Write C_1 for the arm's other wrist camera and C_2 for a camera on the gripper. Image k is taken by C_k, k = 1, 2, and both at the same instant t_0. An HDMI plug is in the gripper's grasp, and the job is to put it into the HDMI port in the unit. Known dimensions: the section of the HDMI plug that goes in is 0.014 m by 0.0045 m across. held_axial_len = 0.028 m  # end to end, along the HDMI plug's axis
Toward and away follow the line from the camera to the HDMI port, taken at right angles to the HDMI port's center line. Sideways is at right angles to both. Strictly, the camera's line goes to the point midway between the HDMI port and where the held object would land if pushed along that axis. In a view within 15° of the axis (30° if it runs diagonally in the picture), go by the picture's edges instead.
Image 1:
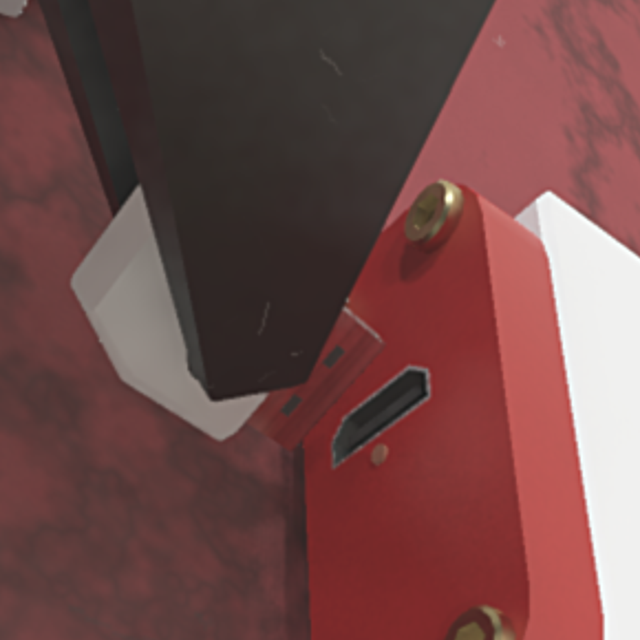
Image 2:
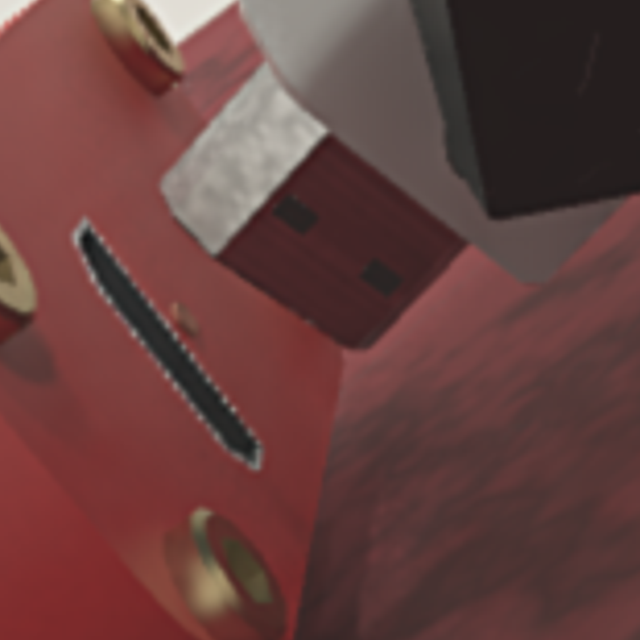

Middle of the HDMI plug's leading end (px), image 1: (330, 389)
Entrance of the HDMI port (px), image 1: (377, 413)
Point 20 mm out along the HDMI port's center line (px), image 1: (221, 335)
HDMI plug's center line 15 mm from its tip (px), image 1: (229, 313)
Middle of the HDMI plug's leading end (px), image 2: (270, 283)
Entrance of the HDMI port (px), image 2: (169, 353)
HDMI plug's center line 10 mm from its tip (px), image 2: (403, 138)
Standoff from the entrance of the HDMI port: 6.6 mm
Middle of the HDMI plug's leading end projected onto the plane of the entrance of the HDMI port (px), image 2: (169, 353)
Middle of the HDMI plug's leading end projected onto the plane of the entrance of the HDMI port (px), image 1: (377, 413)
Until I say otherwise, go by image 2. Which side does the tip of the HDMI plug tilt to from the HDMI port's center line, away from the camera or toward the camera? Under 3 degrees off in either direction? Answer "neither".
neither
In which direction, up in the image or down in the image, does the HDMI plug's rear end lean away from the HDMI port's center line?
Up
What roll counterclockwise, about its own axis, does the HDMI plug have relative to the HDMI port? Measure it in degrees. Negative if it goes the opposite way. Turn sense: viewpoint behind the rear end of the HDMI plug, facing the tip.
27
